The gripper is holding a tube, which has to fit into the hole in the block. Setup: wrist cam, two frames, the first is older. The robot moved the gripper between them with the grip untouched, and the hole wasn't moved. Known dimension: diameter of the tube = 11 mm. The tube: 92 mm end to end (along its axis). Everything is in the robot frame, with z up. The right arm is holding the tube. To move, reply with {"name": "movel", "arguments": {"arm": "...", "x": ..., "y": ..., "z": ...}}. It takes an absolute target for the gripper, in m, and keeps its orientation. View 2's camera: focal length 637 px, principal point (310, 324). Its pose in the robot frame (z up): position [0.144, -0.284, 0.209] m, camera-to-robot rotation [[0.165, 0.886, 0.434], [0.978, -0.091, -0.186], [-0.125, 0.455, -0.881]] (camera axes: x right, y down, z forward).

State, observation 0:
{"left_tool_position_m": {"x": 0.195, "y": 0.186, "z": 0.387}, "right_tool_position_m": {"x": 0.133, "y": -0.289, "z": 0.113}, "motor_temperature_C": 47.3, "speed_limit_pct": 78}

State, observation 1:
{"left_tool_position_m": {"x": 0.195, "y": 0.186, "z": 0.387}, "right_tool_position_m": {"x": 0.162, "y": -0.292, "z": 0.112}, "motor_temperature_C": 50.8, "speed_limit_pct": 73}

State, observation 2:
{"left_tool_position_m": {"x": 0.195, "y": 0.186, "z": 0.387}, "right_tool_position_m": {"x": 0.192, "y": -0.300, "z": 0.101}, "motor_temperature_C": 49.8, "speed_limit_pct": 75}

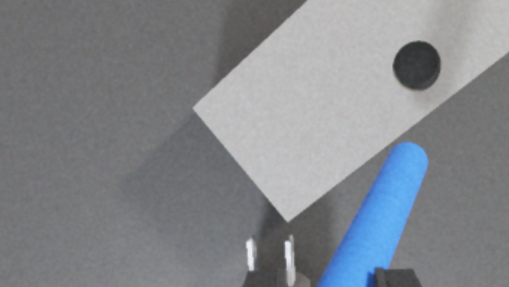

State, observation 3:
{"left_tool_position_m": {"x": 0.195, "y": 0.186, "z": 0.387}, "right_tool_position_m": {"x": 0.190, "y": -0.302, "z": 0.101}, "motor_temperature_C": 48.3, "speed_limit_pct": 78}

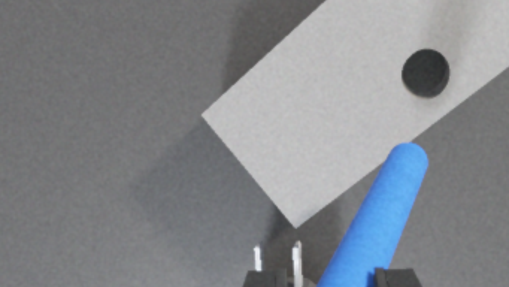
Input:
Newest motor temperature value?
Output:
48.3 C
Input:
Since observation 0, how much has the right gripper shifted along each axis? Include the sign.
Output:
{"x": 0.057, "y": -0.013, "z": -0.012}
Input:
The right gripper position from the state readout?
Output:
{"x": 0.190, "y": -0.302, "z": 0.101}
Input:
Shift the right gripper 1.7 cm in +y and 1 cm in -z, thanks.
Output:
{"name": "movel", "arguments": {"arm": "right", "x": 0.190, "y": -0.285, "z": 0.091}}
